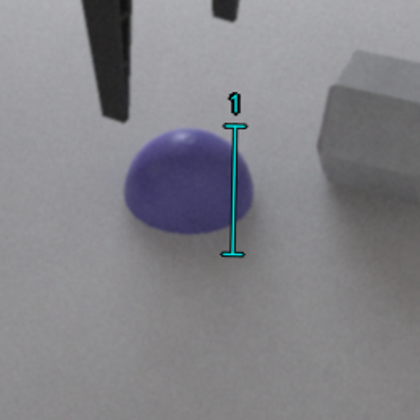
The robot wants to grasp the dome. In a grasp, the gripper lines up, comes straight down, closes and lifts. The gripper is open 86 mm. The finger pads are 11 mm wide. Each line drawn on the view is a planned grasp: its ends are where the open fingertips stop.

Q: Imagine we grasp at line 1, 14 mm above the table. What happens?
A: It slips out as the fingers close.
